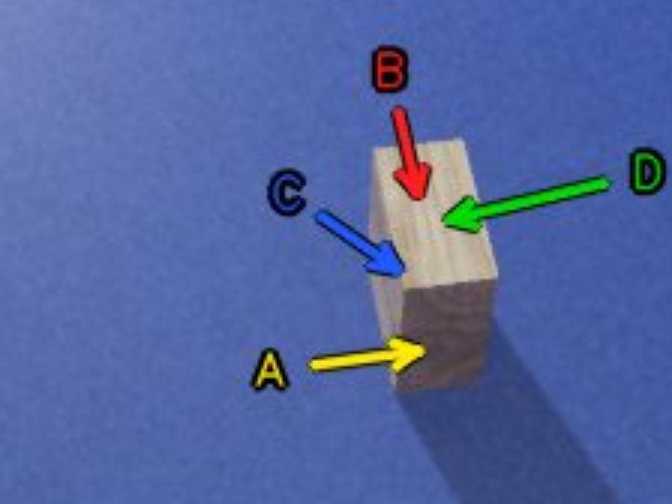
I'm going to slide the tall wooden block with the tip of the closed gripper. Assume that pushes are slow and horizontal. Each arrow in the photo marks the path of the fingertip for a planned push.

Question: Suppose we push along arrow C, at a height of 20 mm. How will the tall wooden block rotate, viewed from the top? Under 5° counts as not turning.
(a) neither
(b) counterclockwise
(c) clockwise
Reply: c
